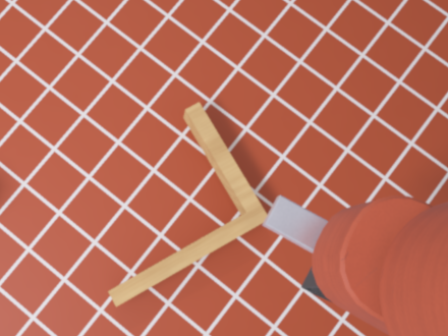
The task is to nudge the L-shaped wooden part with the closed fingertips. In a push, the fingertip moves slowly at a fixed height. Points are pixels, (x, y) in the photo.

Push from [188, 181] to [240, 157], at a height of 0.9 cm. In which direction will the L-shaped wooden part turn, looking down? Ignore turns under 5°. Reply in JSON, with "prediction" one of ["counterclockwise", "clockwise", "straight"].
{"prediction": "clockwise"}
